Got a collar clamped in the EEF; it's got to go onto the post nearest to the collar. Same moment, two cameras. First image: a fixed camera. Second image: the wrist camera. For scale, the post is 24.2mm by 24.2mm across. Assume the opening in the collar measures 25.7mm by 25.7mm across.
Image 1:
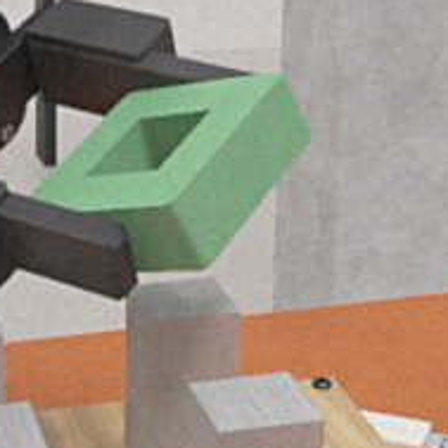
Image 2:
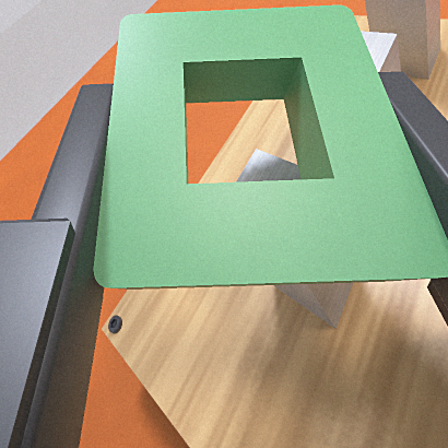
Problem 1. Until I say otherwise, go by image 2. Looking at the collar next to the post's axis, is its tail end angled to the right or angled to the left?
right
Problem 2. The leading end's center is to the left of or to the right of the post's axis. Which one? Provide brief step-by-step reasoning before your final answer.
Leading end at x=240, y=148, post at x=271, y=196
Gap along the axis ≈ 25.3 mm
Pushed straight on, it lands at x=270, y=199
Its miss has a component of 2.2 px to the left
Scale that way ≈ 3.52 px/mm
Offset = 2.2 / 3.52 = 0.6 mm
=> left
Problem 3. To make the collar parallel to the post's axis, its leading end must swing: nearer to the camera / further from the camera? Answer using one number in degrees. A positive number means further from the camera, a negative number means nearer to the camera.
-24
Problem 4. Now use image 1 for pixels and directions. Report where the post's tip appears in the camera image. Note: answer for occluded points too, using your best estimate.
x=181, y=298
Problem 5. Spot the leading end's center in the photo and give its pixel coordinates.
x=181, y=204
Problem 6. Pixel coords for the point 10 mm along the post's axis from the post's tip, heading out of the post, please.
x=182, y=262
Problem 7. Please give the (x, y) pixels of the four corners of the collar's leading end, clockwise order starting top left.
x=160, y=149, x=316, y=133, x=207, y=271, x=46, y=276
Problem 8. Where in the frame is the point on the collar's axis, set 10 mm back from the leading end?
x=164, y=173
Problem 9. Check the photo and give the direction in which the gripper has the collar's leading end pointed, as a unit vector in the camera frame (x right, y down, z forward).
[0.43, 0.82, 0.37]
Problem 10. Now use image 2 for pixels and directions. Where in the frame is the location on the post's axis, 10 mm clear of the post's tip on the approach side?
x=260, y=178
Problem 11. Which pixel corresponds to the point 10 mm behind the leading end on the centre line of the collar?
x=245, y=132
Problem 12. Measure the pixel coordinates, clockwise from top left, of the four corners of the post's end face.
x=256, y=148, x=330, y=177, x=291, y=260, x=216, y=214
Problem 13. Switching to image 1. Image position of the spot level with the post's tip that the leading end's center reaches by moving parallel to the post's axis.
x=180, y=297
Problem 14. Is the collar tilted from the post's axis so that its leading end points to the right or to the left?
right
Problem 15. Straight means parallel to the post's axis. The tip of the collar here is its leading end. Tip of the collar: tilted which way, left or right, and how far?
27° to the right
